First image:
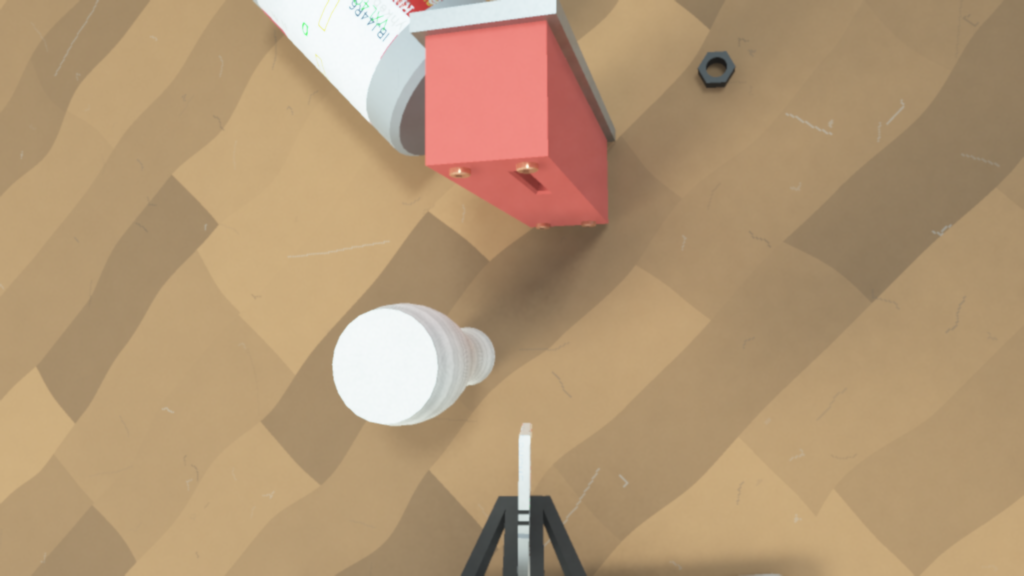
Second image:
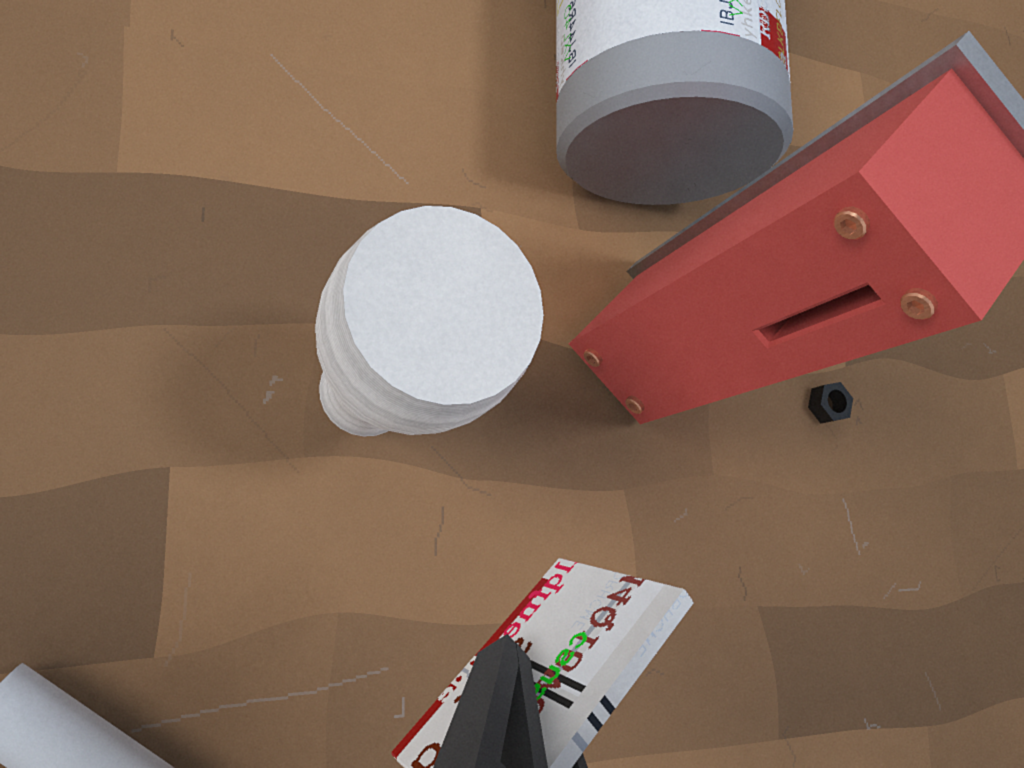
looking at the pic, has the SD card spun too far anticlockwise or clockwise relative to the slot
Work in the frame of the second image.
clockwise
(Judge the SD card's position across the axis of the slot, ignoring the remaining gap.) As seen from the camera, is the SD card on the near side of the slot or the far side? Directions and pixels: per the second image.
near
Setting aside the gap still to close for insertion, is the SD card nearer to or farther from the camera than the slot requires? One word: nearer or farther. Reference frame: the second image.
nearer
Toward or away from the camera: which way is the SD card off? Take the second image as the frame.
Toward the camera
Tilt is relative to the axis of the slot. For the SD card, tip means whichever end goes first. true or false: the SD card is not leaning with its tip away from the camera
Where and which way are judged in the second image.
false
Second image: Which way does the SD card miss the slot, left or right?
right
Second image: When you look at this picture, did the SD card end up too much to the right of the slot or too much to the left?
right
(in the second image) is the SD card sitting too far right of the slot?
yes
